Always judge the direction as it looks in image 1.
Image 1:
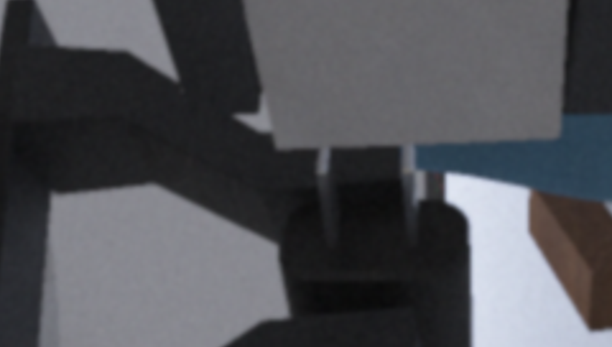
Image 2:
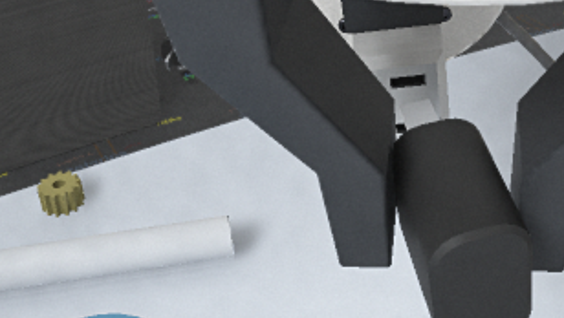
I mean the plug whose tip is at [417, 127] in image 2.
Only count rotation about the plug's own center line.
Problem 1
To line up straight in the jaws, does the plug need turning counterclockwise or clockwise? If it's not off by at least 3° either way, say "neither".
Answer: counterclockwise
